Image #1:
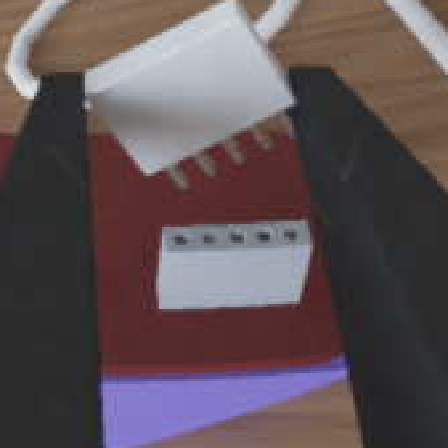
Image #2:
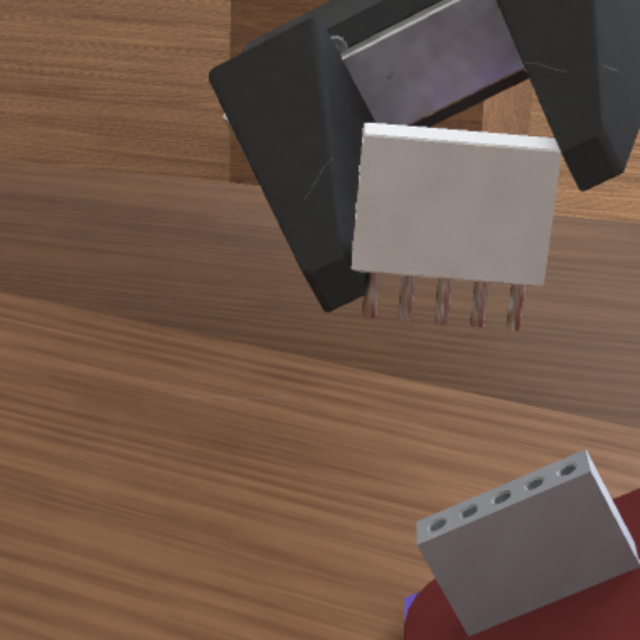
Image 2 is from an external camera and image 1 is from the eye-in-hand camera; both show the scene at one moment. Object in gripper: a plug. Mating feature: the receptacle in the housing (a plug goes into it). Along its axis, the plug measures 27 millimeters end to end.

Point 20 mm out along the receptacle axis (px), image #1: [250, 157]
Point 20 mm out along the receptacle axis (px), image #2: [438, 381]
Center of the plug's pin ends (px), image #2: [440, 321]
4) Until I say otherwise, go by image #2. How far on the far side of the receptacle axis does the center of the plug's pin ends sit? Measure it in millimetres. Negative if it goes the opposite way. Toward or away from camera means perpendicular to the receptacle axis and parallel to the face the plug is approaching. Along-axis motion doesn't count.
+5.4
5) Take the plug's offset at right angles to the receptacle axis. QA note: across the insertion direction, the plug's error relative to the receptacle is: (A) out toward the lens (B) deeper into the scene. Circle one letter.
B
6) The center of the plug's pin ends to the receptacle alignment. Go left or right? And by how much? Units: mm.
Left, 4.2 mm
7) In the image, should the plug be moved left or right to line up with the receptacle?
Left
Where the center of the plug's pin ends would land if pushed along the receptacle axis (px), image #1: [224, 261]
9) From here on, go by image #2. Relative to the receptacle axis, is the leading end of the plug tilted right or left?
Left
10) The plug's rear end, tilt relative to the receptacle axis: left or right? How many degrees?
Right, 32°
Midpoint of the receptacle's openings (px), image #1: [237, 236]
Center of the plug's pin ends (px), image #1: [239, 157]
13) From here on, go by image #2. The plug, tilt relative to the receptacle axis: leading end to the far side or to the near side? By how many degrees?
Far side, 6°
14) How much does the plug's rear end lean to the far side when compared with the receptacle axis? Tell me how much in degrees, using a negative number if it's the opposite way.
-6
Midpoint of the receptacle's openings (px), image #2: [501, 497]
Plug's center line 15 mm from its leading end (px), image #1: [197, 99]
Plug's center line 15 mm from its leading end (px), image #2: [451, 221]
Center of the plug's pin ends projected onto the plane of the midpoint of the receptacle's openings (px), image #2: [519, 467]
